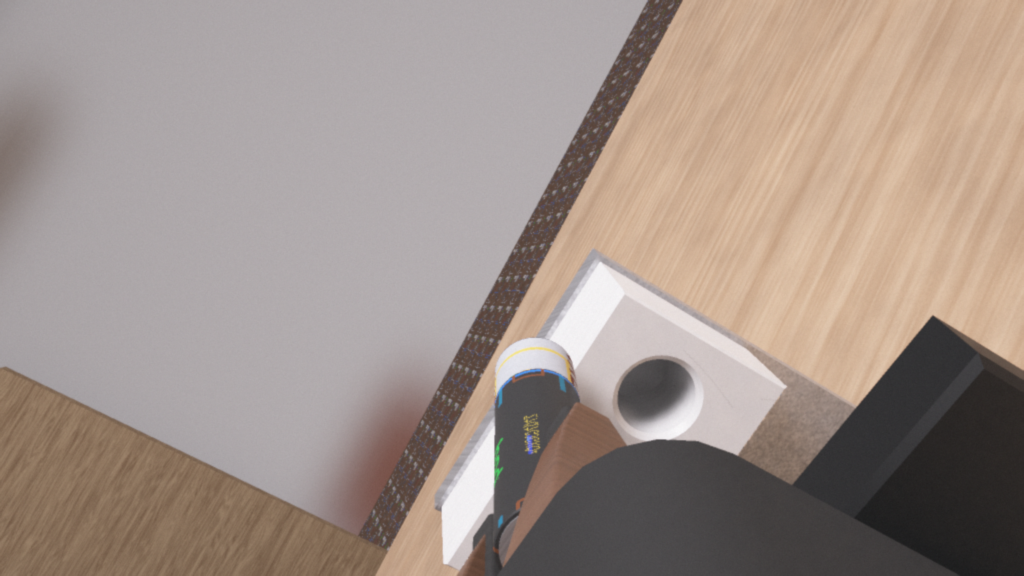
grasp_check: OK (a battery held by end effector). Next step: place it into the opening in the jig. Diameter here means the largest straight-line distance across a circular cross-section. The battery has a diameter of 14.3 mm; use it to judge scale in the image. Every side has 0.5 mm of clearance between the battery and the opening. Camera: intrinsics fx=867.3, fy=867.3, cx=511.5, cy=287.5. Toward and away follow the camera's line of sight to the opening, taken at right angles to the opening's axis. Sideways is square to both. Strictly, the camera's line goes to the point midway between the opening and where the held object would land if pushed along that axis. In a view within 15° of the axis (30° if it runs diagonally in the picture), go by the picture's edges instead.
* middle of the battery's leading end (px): (534, 372)
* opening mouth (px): (658, 399)
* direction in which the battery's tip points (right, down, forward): [-0.01, -0.36, 0.93]
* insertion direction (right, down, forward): [-0.09, -0.26, 0.96]
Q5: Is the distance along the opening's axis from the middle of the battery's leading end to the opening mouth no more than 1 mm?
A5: no
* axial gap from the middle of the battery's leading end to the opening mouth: 3.9 mm
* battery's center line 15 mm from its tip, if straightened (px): (545, 405)
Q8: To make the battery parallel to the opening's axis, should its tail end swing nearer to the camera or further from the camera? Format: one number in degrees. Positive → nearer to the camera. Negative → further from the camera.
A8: 3.2
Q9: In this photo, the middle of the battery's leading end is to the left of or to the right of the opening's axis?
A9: left
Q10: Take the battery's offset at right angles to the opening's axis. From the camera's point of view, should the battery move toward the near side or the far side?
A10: Toward the far side.
